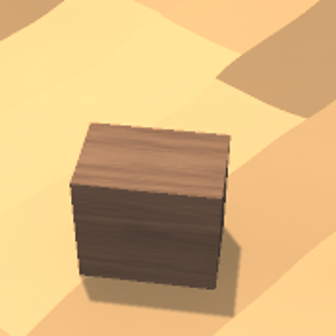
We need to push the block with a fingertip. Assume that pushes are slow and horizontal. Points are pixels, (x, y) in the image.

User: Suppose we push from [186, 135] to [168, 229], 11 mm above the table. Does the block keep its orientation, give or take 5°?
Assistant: No.
